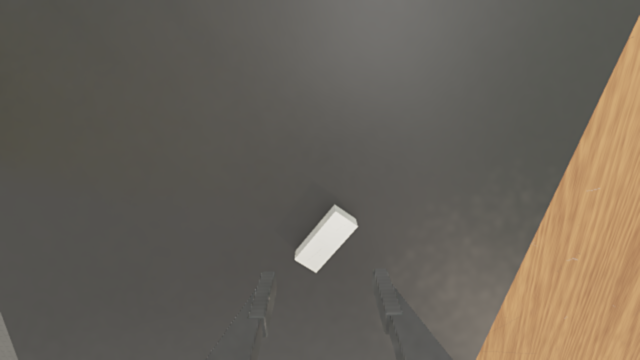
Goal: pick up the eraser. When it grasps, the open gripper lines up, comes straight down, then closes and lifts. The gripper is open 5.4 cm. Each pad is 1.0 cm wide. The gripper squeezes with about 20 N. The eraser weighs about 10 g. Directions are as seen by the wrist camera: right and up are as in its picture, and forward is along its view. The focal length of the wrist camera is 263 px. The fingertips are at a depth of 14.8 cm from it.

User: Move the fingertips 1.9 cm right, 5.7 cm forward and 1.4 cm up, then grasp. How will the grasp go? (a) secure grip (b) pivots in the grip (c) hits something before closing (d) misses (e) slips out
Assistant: c

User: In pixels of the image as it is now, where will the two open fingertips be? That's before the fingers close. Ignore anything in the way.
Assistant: [312, 234] and [382, 232]

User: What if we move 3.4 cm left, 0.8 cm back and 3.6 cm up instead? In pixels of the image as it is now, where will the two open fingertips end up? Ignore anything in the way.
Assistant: [209, 218] and [311, 215]

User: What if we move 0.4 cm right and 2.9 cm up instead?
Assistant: [283, 229] and [379, 226]
